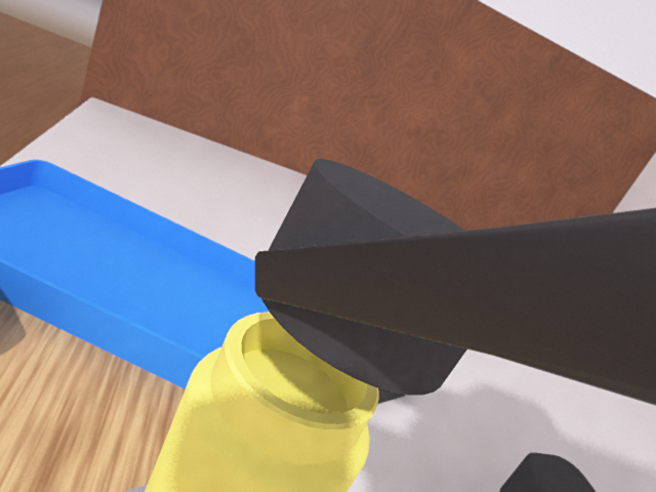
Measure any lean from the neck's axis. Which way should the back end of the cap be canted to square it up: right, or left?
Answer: It should be canted left.

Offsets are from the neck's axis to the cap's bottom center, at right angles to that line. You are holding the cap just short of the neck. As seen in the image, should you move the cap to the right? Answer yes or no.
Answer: No

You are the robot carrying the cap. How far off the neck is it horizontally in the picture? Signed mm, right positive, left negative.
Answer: +5.2 mm

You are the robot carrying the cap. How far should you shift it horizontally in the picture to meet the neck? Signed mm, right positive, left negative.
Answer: -5.2 mm

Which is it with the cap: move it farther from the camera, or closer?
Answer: Move it farther from the camera, 8.4 mm.

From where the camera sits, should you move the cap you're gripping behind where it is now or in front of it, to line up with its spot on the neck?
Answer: Behind

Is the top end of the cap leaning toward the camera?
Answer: No
